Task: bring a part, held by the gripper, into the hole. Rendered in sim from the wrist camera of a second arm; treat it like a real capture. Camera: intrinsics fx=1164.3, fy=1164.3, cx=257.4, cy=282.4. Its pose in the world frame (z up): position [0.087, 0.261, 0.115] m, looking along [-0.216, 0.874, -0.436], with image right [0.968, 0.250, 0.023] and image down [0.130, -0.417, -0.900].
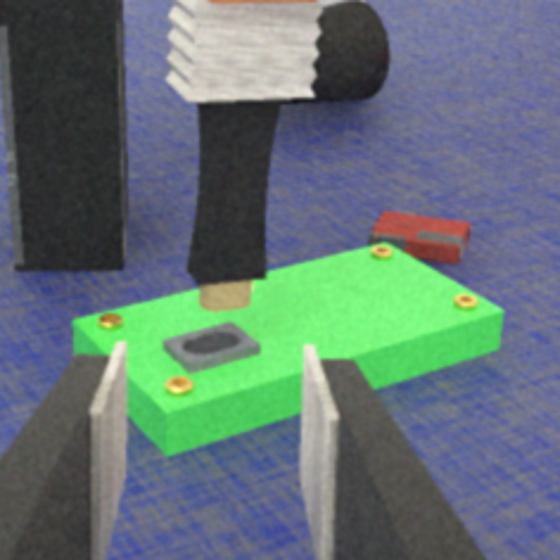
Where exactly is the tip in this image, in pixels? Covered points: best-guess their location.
(224, 303)
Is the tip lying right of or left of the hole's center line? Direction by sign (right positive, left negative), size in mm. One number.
2.4
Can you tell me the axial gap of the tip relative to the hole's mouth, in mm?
8.7 mm
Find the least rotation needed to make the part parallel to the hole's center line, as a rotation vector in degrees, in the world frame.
[1, -3, 0]
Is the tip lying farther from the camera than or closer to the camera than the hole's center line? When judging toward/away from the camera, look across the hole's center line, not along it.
closer
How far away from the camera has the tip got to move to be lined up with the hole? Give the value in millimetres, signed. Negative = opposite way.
1.5
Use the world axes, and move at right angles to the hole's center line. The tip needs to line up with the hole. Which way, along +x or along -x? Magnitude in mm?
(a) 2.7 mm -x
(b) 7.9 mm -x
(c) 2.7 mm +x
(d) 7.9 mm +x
a
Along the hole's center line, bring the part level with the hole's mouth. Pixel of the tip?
(224, 345)
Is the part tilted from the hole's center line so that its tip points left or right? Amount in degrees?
left, 3 degrees
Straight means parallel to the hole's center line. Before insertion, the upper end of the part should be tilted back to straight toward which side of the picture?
Left
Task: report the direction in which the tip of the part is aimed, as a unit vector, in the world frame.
[-0.05, -0.01, -1.00]
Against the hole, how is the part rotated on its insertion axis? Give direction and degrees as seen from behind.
Clockwise 11°
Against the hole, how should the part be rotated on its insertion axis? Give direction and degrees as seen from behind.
Anticlockwise 11°
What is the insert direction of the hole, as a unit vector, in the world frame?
[0.00, 0.00, -1.00]
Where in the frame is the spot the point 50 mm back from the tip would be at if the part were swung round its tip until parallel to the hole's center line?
(228, 29)
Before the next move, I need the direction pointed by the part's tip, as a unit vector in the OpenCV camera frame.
[-0.07, 0.90, 0.44]
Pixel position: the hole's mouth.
(211, 341)
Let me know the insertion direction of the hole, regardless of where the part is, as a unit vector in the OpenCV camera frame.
[-0.02, 0.90, 0.44]
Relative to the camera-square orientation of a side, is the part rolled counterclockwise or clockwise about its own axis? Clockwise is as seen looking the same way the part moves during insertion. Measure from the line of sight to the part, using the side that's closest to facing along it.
counterclockwise
